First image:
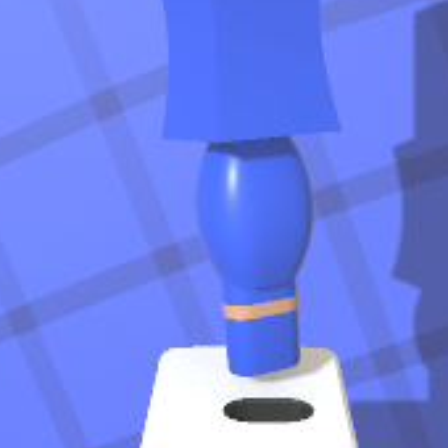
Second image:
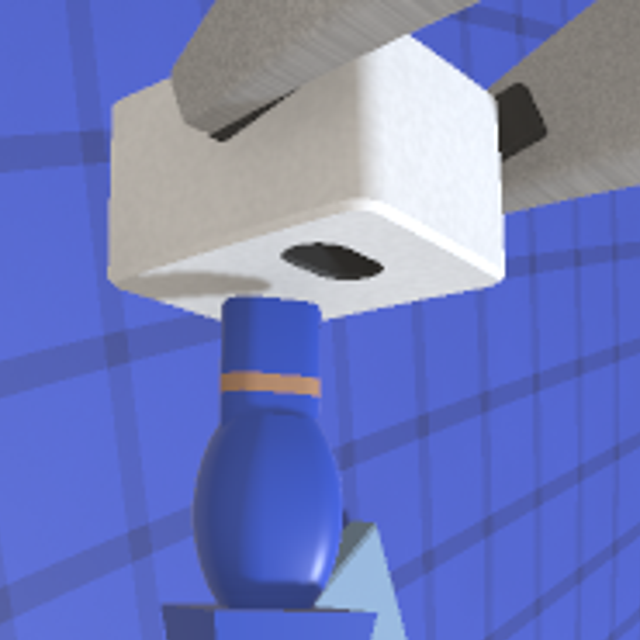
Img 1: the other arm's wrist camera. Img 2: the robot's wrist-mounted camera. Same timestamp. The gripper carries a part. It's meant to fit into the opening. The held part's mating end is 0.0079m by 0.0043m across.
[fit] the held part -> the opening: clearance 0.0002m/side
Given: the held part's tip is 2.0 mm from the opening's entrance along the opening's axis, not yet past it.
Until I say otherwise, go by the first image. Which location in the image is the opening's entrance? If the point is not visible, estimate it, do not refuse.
[268, 409]
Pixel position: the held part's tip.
[264, 366]
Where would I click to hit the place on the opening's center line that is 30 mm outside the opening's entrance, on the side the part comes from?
[271, 101]
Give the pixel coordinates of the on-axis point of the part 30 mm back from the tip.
[244, 71]
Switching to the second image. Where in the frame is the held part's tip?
[271, 303]
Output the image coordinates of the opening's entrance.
[333, 262]
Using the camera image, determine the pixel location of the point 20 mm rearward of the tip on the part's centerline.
[266, 557]
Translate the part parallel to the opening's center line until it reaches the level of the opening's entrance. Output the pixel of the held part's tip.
[271, 279]
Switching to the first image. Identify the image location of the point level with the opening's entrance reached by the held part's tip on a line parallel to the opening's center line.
[264, 384]
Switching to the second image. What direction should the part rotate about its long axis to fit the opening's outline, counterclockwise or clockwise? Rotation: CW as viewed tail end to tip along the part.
Clockwise
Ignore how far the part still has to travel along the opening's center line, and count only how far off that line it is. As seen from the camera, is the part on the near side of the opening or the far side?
far
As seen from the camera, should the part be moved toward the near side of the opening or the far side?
near
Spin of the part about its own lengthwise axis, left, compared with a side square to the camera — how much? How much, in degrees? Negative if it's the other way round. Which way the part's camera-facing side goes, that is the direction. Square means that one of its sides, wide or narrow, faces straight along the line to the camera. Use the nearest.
-22
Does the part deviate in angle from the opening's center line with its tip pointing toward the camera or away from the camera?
Toward
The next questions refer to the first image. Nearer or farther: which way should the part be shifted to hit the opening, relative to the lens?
Nearer
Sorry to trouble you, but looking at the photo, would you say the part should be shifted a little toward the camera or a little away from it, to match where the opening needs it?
toward
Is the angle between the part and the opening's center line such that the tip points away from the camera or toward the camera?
Toward
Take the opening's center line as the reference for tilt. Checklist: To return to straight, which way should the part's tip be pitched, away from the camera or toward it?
The tip should be pitched 5° away from the camera.
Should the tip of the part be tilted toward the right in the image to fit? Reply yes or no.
no
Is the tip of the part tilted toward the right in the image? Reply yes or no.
yes
